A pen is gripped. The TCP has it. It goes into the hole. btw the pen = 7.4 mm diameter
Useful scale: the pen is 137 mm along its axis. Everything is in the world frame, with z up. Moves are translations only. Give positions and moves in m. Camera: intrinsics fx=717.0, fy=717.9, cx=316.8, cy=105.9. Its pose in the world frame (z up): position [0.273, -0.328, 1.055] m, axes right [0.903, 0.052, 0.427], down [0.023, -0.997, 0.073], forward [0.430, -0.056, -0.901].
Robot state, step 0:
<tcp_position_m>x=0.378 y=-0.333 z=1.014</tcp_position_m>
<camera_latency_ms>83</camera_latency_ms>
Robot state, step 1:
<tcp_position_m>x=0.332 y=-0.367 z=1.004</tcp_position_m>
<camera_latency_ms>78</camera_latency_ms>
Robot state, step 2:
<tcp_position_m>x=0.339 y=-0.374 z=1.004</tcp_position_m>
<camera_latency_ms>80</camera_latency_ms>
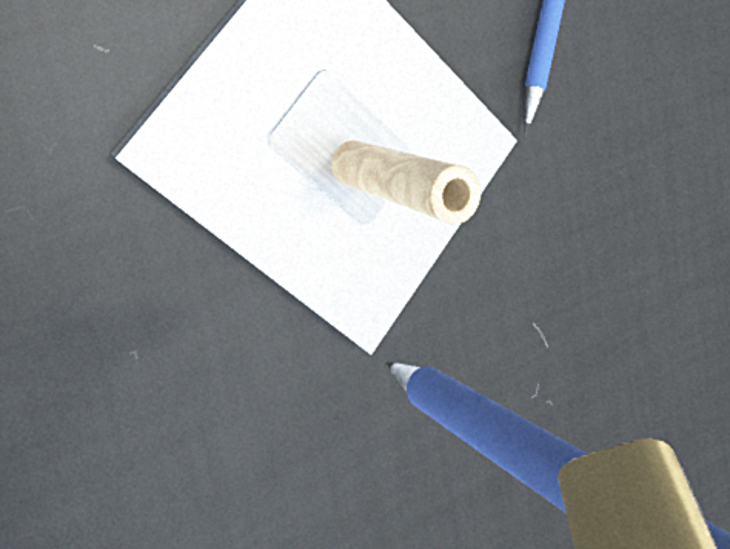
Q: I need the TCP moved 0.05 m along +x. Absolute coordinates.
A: x=0.389 y=-0.374 z=1.004

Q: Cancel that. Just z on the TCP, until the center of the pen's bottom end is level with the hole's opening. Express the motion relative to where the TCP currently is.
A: x=0.000 y=0.000 z=-0.021
